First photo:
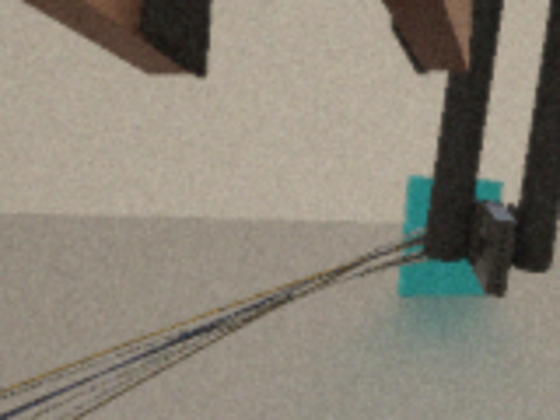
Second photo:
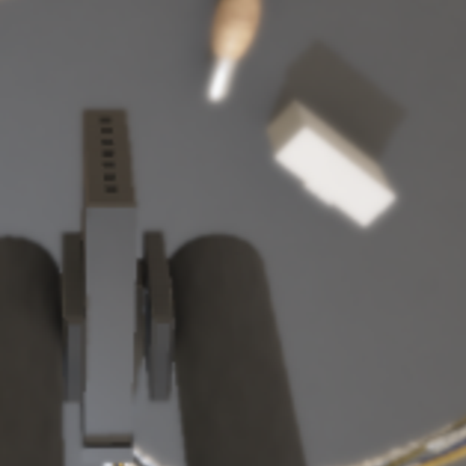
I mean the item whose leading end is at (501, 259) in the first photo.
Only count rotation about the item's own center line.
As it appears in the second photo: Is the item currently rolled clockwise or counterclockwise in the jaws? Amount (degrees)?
0°

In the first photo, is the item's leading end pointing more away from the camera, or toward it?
toward
